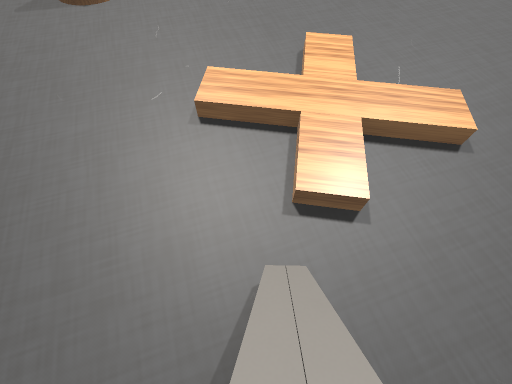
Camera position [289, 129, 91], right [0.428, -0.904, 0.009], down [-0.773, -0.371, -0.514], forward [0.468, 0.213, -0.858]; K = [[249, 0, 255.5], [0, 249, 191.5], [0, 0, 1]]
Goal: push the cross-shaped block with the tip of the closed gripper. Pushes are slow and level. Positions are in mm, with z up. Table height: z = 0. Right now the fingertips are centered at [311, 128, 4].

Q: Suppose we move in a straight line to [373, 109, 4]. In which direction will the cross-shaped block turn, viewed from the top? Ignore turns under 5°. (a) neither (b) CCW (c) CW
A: b

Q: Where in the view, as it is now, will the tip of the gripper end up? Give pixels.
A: [375, 162]

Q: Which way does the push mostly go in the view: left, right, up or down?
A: up

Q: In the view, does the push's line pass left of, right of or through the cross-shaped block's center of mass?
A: Right of it

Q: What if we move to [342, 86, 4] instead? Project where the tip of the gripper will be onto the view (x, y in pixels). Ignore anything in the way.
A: [422, 247]
